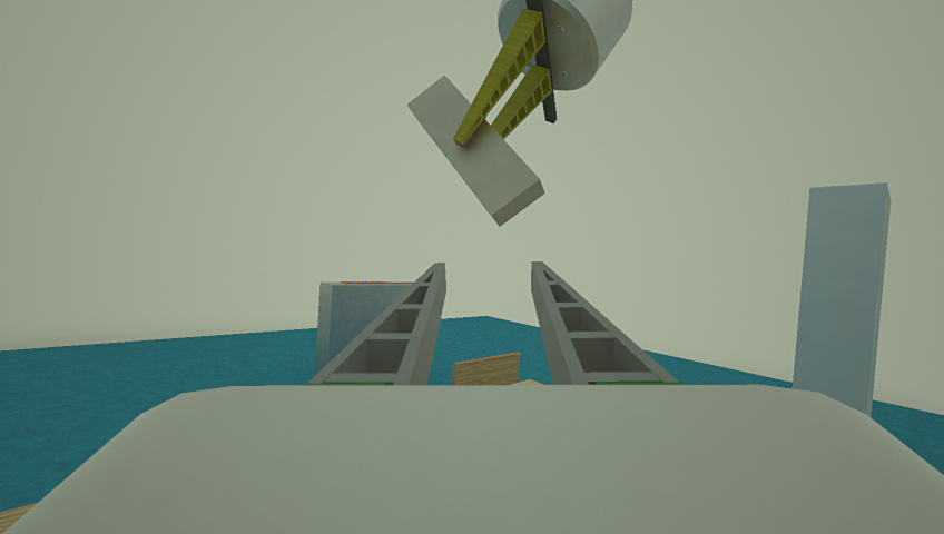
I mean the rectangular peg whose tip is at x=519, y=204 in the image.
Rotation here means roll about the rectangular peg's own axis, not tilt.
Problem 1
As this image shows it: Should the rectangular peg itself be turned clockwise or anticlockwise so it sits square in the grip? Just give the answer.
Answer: clockwise
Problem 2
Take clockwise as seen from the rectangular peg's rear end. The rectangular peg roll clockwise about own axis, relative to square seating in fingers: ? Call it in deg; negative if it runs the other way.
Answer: 4
